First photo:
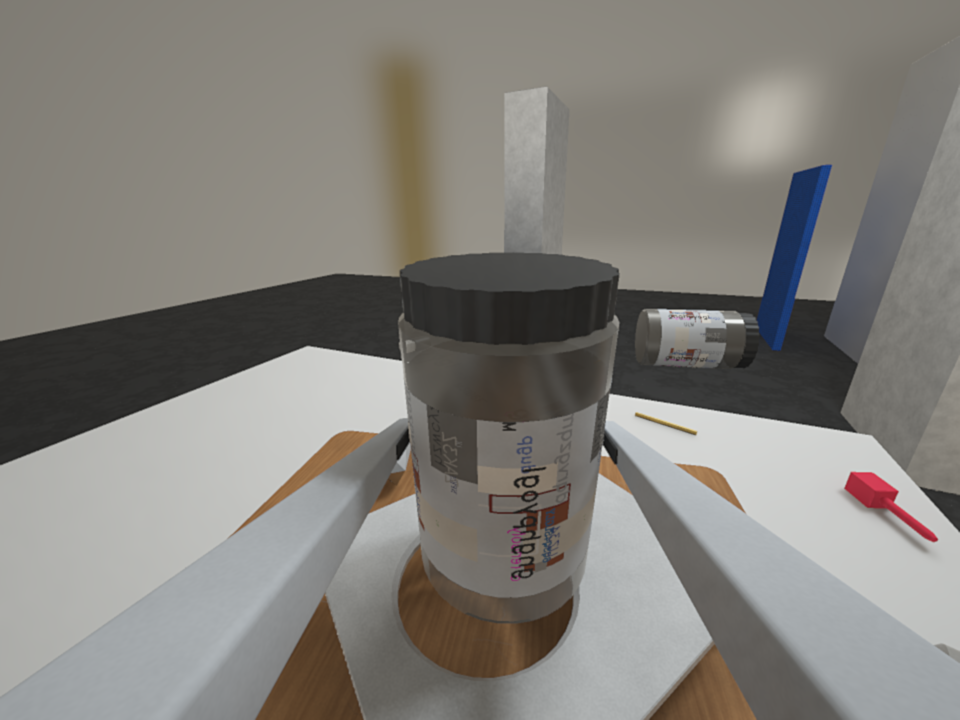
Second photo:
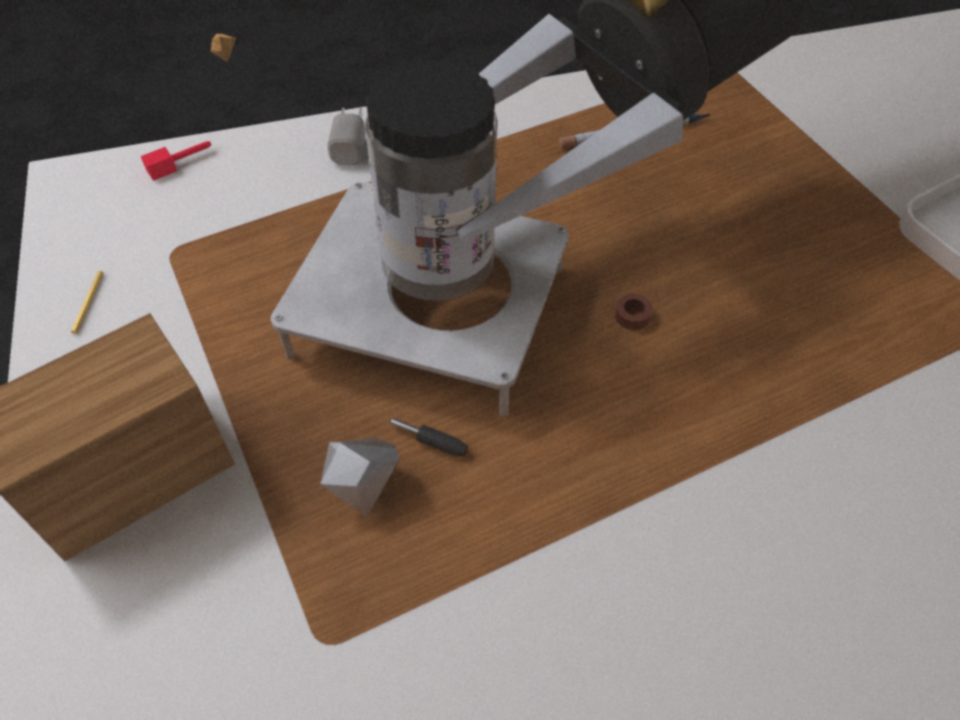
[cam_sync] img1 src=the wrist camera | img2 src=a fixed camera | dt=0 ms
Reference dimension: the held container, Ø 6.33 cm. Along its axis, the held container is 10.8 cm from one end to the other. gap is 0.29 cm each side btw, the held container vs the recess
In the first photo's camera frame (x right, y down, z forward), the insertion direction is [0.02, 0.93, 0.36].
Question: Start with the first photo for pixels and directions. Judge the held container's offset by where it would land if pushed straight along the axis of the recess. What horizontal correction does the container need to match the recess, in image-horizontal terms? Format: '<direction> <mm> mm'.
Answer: left 7 mm
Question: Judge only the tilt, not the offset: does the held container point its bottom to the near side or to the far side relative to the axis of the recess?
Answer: Far side
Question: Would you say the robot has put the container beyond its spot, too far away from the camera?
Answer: Yes
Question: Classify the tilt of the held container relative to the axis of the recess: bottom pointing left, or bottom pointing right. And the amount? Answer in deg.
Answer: Left, 1°
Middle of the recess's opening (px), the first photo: (485, 576)
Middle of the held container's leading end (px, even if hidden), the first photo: (503, 544)
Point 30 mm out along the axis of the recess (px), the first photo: (483, 517)
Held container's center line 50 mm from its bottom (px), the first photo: (504, 438)
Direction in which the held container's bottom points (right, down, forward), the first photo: [0.01, 0.92, 0.40]
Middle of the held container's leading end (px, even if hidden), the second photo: (437, 261)
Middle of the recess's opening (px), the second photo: (451, 281)
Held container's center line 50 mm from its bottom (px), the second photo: (434, 192)
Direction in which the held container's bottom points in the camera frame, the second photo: [-0.01, 0.62, 0.78]
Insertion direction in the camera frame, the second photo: [0.01, 0.60, 0.80]
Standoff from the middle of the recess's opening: 13 mm
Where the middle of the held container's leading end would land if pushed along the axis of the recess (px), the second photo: (438, 276)
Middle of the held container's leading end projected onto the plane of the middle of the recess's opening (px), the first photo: (503, 568)
